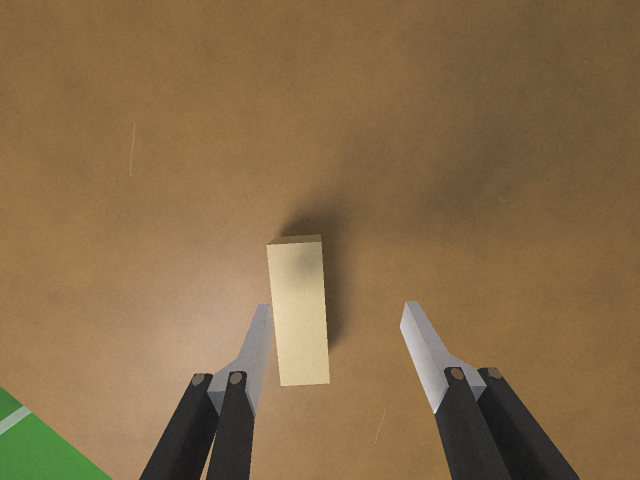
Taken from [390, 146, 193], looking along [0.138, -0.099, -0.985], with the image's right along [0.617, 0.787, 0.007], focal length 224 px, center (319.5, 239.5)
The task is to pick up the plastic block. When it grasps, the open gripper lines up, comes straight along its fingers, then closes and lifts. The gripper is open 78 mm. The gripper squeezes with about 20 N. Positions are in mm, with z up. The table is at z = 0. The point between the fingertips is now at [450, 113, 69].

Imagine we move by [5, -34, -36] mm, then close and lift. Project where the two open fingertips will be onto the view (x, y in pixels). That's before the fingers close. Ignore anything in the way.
[252, 323] and [352, 321]

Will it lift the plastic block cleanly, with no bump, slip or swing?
Yes
